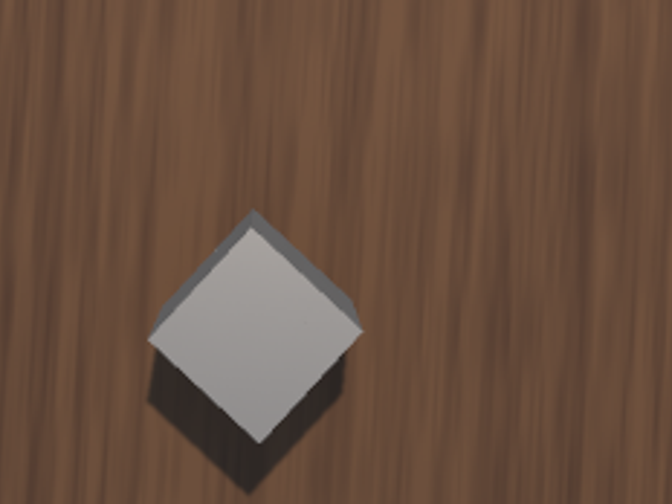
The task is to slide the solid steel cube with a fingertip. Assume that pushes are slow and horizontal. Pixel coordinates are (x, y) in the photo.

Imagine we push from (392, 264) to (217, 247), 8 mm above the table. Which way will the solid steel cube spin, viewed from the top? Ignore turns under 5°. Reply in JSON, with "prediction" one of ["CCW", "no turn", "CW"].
{"prediction": "CCW"}

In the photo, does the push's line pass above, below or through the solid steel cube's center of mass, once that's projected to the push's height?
Above it

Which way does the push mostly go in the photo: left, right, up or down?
left
